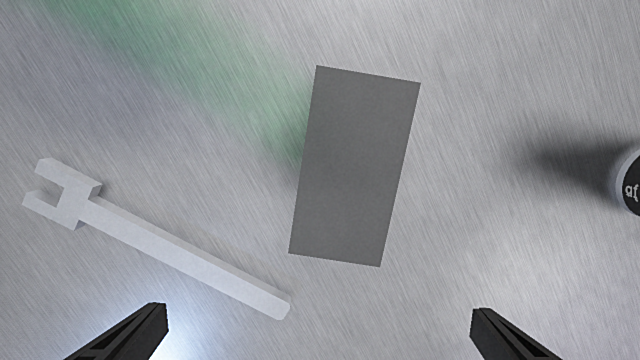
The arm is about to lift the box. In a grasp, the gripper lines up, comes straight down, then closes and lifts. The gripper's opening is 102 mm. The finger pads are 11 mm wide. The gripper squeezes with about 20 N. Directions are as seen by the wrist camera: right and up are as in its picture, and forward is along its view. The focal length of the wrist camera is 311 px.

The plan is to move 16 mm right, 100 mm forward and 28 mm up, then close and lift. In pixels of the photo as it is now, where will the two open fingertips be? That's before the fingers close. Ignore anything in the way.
(267, 207) and (421, 209)

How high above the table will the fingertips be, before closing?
16 mm

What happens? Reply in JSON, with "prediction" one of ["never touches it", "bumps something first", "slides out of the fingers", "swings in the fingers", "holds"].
{"prediction": "holds"}
